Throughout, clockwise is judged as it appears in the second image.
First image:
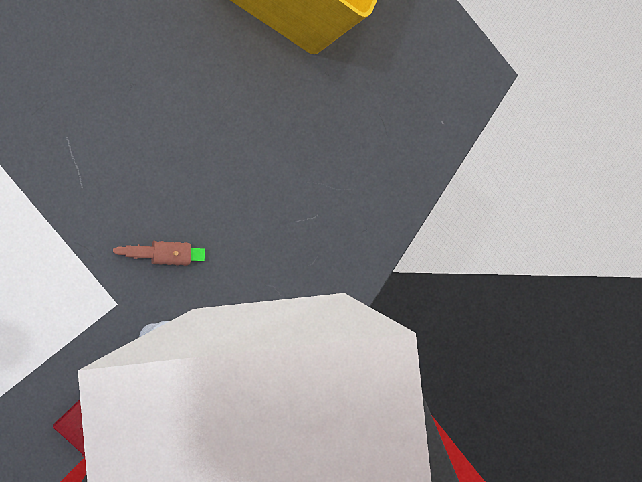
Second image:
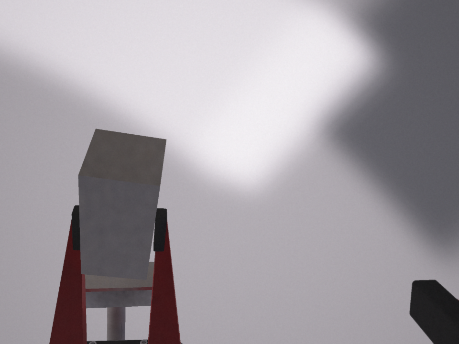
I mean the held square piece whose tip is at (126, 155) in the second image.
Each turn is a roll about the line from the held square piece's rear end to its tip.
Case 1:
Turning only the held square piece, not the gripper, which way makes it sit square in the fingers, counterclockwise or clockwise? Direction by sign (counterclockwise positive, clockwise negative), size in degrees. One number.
5
